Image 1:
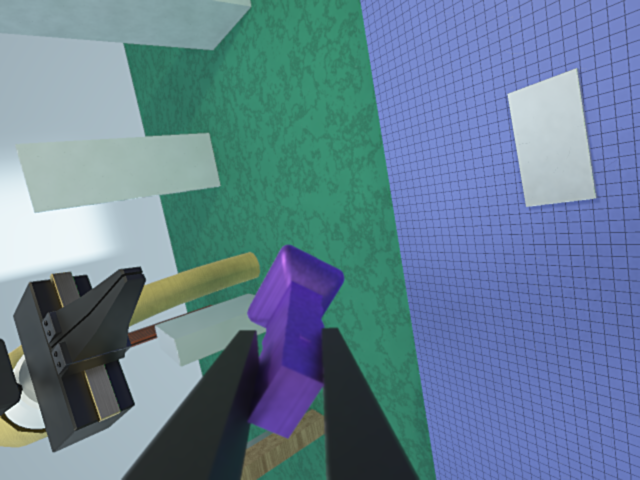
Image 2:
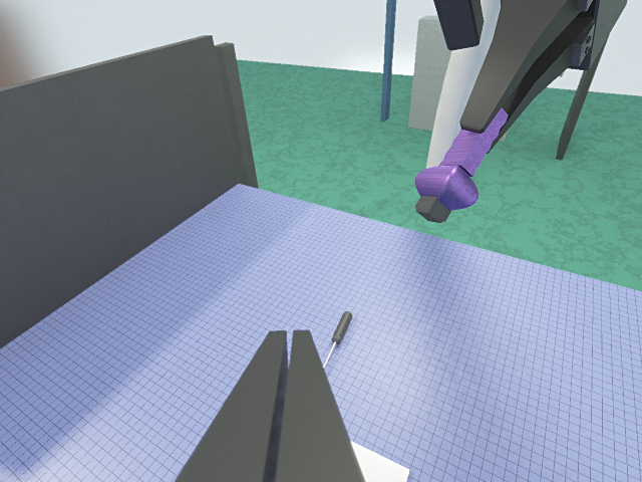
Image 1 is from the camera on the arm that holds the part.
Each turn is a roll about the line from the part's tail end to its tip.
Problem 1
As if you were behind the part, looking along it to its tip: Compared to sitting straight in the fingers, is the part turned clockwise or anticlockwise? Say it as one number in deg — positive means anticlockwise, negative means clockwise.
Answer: -30
